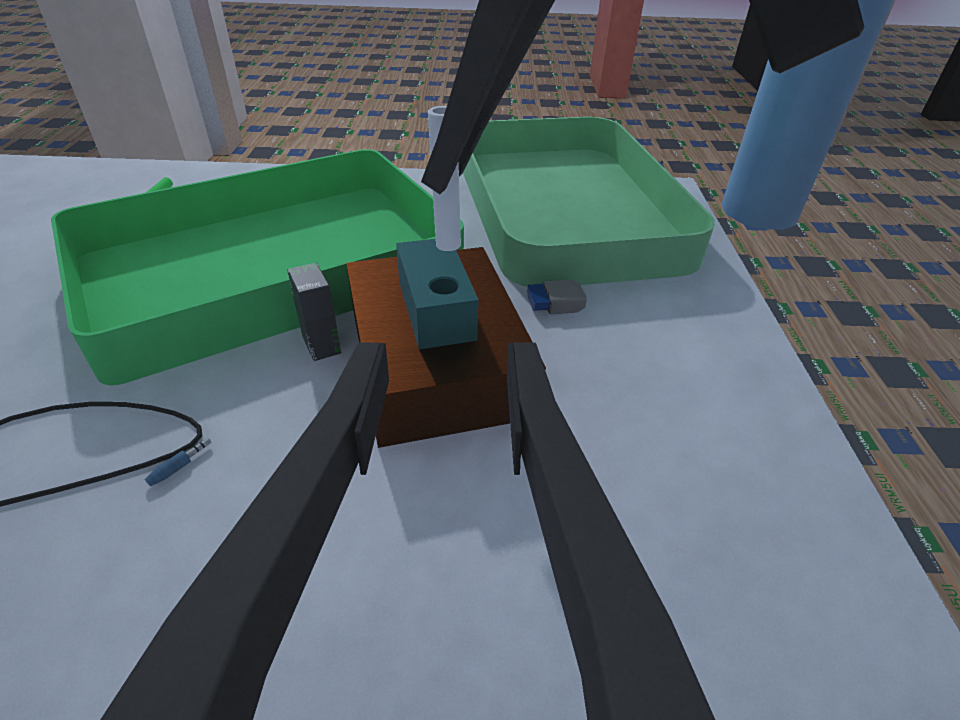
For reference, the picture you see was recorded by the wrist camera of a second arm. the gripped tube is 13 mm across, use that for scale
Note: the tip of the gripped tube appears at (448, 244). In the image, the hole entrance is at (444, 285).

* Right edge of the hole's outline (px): (458, 285)
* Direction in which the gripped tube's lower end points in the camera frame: [0.00, 0.74, 0.67]
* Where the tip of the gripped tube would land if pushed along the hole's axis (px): (448, 281)
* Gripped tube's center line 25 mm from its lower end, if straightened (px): (447, 199)
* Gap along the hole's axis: 23.0 mm
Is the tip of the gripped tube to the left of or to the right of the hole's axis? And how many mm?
Right, 2.6 mm
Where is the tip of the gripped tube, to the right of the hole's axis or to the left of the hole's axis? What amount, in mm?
Right, 2.6 mm
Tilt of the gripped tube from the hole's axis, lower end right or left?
Right
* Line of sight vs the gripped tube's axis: 59 degrees
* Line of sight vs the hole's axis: 56 degrees
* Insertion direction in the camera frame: [-0.03, 0.75, 0.66]
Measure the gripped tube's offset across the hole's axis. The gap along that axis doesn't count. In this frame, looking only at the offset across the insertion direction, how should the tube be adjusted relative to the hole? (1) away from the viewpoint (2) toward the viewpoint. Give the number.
2
